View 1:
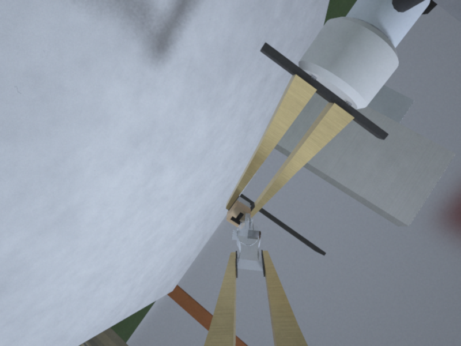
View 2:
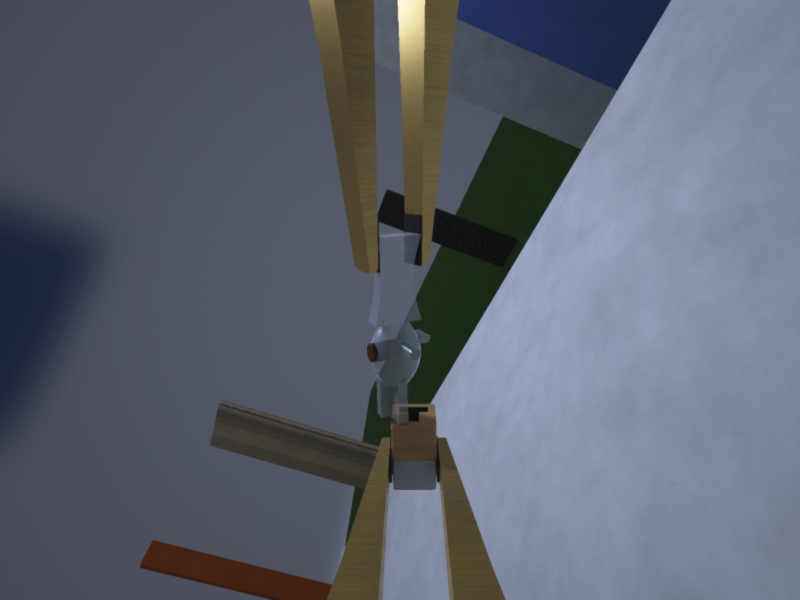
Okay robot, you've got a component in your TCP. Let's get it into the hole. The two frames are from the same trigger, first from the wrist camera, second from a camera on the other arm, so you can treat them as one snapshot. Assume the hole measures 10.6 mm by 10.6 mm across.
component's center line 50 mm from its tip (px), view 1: [249, 252]
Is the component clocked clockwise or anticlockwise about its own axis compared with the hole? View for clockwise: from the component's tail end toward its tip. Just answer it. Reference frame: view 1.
anticlockwise
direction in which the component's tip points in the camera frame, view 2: [0.02, 0.97, 0.26]
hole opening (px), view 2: [413, 414]
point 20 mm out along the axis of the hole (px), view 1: [238, 229]
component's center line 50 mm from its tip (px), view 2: [393, 278]
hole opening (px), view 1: [238, 217]
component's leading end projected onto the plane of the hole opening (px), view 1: [247, 218]
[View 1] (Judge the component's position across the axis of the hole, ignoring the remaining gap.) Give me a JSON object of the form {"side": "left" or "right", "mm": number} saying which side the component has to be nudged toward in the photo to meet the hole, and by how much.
{"side": "left", "mm": 7.1}
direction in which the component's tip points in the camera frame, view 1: [0.03, -0.29, 0.96]
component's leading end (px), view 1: [247, 218]
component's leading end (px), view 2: [396, 416]
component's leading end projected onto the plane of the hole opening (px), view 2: [396, 419]
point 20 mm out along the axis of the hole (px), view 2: [413, 362]
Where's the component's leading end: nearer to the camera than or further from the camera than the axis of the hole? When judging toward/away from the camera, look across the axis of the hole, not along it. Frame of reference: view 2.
nearer
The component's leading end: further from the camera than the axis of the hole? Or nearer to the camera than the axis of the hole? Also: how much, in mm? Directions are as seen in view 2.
nearer, 3.8 mm
